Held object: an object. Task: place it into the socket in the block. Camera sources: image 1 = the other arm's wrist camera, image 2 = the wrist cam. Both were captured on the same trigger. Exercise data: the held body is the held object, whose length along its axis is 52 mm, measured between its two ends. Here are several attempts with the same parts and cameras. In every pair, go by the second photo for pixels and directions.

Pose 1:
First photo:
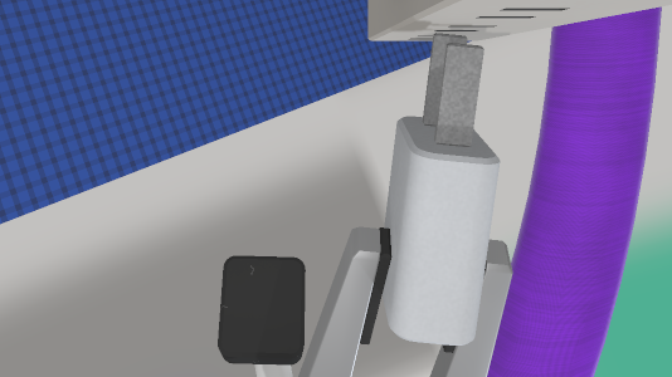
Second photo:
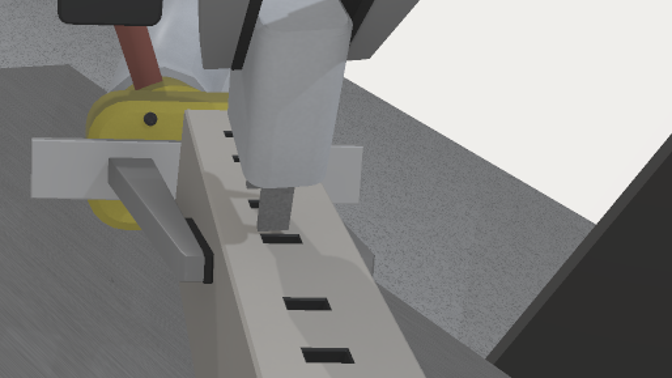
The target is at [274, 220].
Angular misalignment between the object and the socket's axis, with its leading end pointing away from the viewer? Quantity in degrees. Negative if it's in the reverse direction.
12.2
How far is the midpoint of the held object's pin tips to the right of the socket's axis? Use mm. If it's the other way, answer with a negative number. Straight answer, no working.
-2.1
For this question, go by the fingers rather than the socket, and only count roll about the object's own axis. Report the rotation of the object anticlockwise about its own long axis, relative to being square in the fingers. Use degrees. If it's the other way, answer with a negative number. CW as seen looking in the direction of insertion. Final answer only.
0.0
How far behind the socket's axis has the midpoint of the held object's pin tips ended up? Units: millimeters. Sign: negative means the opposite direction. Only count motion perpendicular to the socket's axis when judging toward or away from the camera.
1.3
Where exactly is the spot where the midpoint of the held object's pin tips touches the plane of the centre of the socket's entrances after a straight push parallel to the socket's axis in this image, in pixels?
[264, 215]

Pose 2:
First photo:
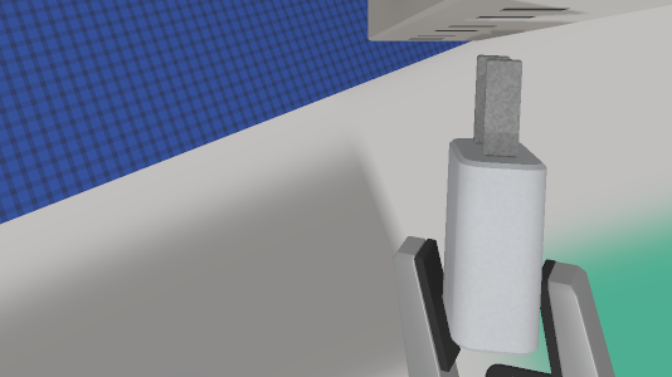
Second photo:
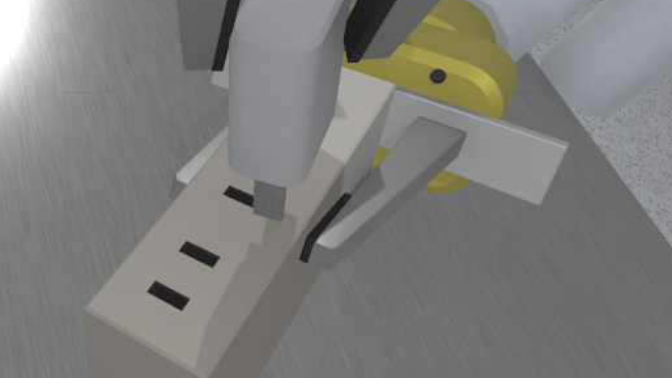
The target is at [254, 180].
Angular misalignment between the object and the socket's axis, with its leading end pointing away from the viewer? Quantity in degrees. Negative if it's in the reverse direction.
3.9
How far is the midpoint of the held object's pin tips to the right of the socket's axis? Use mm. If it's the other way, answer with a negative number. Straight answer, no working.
5.6
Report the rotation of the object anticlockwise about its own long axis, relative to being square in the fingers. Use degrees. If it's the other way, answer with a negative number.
-30.0
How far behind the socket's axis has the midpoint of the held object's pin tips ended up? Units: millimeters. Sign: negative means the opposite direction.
-8.6
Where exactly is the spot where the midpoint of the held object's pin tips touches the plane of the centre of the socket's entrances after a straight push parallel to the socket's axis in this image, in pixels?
[275, 211]

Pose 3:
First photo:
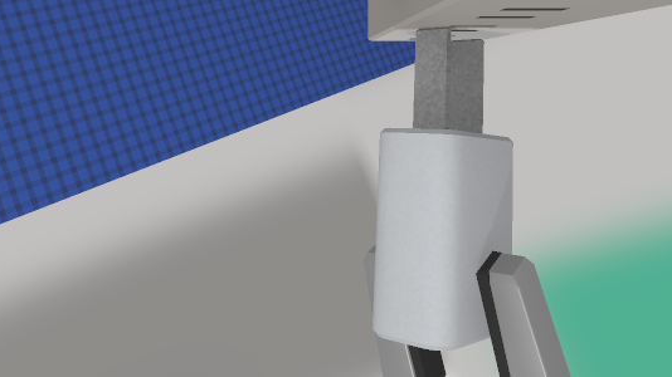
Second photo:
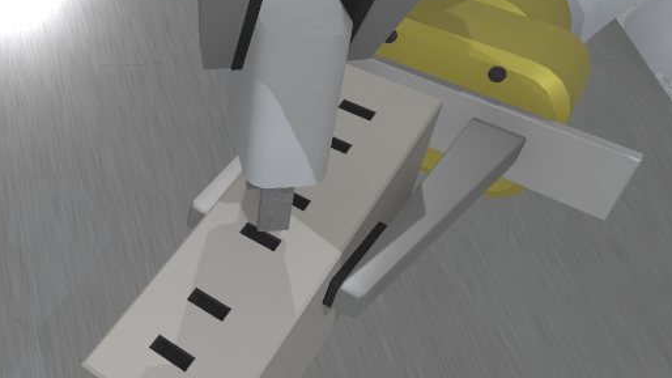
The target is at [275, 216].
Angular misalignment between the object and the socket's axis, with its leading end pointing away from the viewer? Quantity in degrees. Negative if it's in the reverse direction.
-7.3
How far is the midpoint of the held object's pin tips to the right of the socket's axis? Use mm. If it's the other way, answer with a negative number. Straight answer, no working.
-2.2
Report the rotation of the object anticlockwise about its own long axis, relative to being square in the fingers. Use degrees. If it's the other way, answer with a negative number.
0.0
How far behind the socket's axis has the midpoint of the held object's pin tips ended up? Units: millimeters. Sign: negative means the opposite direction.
1.1
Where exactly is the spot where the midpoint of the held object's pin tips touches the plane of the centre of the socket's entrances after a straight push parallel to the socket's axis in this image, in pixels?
[265, 210]

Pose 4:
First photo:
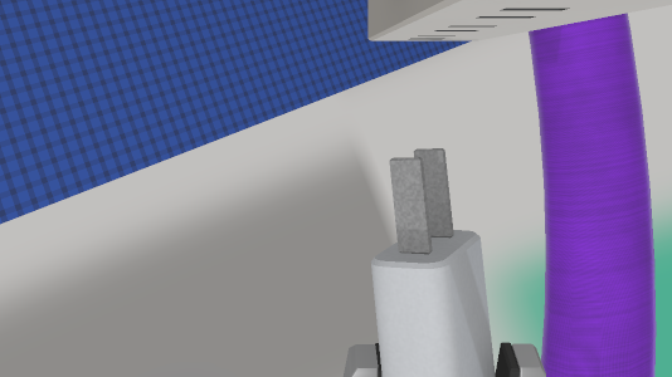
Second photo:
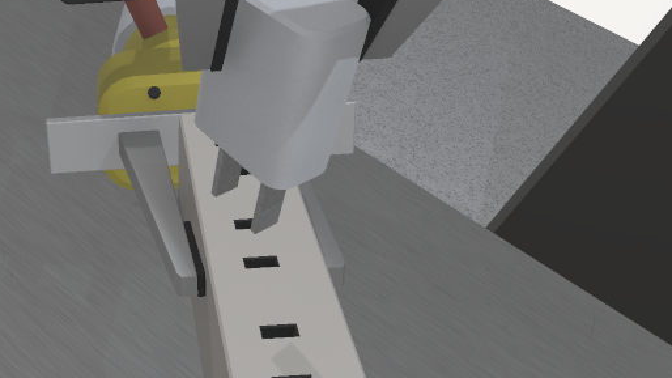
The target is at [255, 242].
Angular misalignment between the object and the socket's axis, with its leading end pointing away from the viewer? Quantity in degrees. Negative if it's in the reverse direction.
-1.6
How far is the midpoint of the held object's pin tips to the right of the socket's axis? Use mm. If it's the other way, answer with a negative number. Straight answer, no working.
-3.5
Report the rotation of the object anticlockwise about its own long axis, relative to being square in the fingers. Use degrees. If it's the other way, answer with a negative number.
31.3
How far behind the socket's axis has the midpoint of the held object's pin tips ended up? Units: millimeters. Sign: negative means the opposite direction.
-13.1
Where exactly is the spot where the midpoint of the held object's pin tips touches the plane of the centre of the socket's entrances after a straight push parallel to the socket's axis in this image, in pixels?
[236, 281]

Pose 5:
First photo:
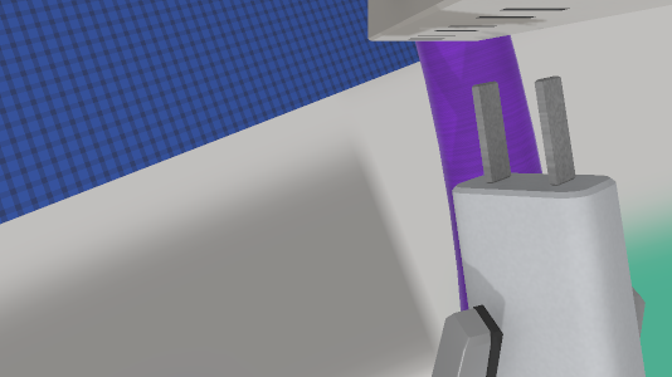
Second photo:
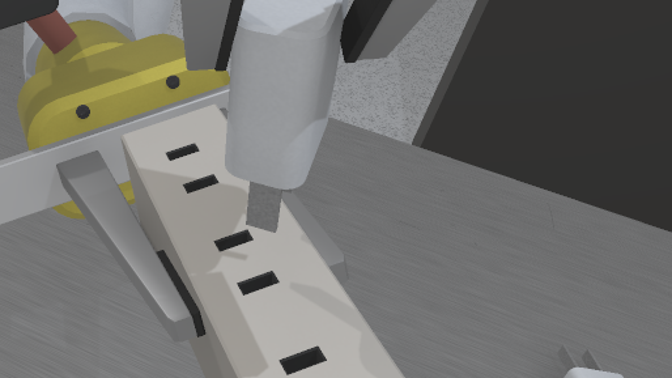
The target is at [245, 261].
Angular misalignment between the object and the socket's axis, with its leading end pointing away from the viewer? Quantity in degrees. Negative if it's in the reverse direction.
-2.4
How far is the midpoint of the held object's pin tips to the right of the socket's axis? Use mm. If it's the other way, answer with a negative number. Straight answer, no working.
6.0
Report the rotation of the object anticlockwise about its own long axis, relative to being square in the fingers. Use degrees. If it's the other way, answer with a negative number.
-27.2
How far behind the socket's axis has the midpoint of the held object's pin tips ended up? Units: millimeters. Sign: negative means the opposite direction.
6.6
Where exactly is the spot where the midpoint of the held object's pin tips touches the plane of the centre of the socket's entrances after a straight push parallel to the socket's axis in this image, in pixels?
[271, 236]
